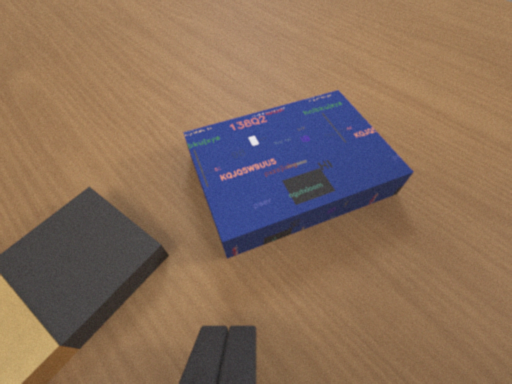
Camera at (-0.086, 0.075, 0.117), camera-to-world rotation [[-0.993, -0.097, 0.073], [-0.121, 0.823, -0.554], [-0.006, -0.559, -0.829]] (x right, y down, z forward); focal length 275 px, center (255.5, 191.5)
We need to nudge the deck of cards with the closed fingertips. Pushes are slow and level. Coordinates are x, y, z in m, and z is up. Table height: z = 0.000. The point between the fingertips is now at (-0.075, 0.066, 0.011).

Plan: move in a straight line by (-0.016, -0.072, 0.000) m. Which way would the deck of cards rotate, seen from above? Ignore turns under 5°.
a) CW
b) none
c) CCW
a

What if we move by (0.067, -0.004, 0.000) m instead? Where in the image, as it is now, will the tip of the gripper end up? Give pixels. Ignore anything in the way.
(52, 303)

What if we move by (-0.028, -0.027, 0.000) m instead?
(312, 272)
